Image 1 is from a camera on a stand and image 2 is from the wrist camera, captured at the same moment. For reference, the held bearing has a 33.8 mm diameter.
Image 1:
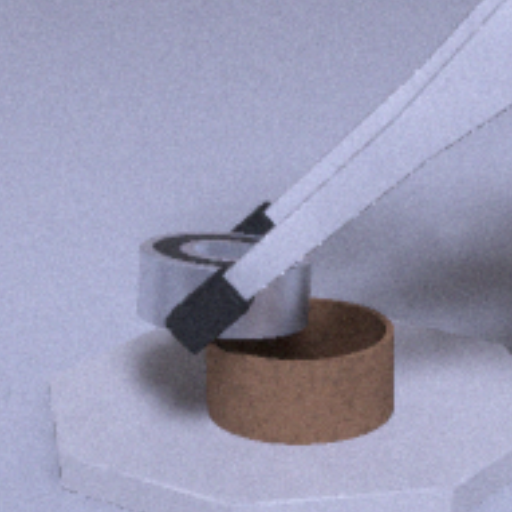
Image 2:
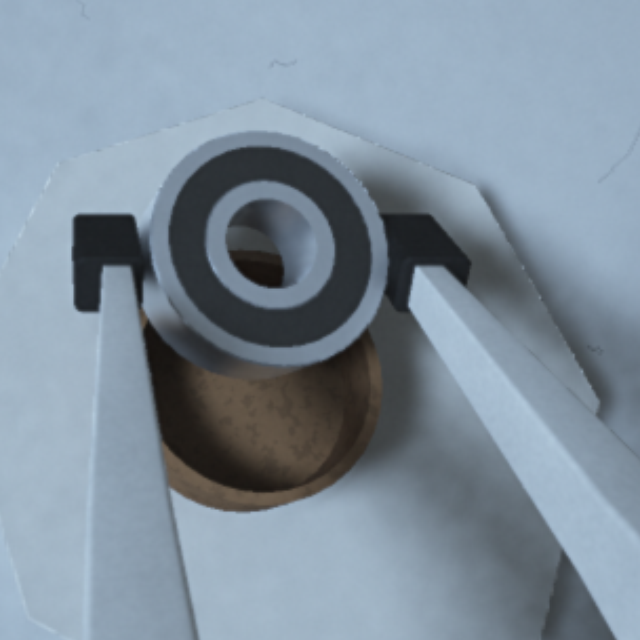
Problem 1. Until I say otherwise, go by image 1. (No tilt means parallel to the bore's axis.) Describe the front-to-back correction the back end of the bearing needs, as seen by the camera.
Leaning toward the camera
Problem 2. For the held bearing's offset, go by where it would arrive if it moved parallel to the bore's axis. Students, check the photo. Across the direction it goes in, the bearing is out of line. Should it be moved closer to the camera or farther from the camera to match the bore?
Closer
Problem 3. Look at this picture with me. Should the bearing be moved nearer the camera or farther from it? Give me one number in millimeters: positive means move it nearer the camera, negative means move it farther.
+2 mm
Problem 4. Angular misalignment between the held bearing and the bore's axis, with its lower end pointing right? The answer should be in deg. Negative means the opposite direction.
-5
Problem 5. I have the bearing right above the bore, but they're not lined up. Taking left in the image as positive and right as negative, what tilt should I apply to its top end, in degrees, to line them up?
5°
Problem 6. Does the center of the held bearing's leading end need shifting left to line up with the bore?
no
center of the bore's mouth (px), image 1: [299, 329]
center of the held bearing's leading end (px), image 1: [222, 315]
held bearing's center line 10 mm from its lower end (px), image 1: [225, 266]
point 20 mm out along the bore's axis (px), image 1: [298, 232]
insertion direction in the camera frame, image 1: [-0.01, 0.91, 0.41]
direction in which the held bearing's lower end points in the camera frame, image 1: [-0.08, 0.94, 0.32]
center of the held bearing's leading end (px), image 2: [242, 266]
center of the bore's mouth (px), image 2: [253, 370]
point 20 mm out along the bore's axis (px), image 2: [283, 338]
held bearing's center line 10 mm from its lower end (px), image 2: [263, 249]
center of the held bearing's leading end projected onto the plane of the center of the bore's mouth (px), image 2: [239, 271]
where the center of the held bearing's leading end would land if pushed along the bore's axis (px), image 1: [223, 326]
